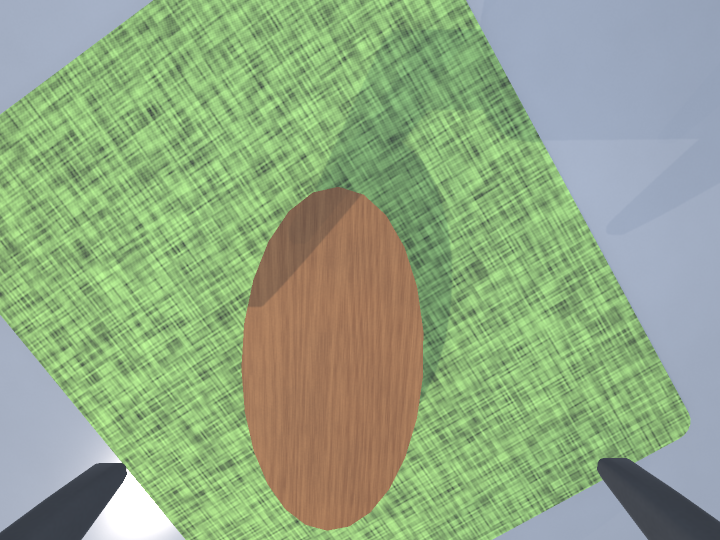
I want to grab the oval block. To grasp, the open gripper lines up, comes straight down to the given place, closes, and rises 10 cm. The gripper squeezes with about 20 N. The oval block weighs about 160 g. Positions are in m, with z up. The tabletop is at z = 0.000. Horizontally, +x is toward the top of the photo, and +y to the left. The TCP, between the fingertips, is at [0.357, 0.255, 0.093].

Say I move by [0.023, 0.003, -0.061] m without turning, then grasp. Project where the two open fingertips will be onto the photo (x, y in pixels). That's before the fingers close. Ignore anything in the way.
[209, 304] and [497, 302]

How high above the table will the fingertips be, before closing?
0.032 m

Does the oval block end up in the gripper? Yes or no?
Yes
